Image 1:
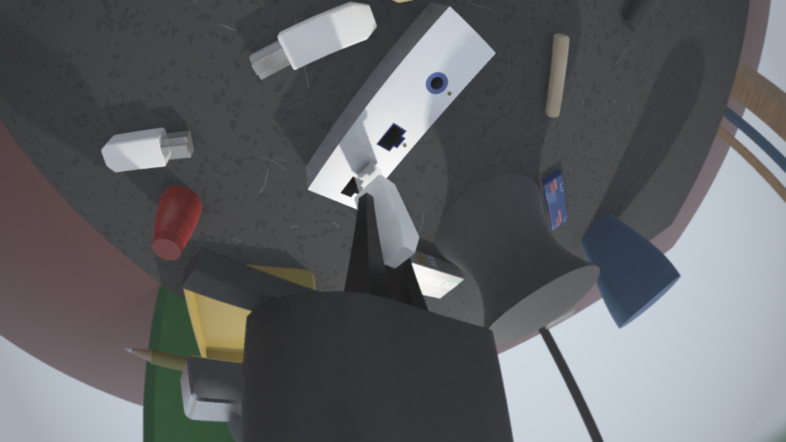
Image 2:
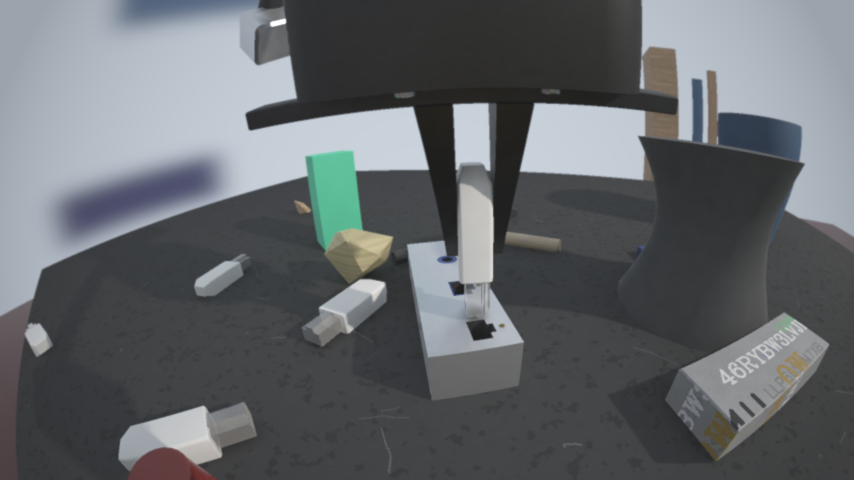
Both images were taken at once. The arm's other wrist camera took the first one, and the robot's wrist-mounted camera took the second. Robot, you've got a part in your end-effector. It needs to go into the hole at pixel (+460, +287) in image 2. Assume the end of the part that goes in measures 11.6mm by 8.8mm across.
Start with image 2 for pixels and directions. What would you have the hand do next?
Turn the part 8.9° counterclockwise, as seen from its tail end. Shift the part 5.7 mm left and 20.6 mm farther from the camera. Then guide it straight in.
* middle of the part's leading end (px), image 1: (367, 172)
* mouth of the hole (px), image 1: (391, 137)
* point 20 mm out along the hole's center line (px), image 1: (403, 160)
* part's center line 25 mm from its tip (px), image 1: (379, 205)
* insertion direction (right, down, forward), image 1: [-0.26, -0.69, 0.68]
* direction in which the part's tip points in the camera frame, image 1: [-0.27, -0.68, 0.68]
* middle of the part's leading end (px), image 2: (474, 309)
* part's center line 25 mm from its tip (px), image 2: (473, 247)
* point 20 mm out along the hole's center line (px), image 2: (458, 245)
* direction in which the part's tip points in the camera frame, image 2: [0.06, 0.95, 0.32]
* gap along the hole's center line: 1.4 mm
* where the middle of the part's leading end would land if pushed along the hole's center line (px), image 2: (474, 312)
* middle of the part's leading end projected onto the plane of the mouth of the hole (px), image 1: (366, 171)
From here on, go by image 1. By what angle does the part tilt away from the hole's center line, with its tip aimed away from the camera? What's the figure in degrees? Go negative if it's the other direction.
+0.2
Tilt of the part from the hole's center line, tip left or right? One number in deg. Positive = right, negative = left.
-0.8
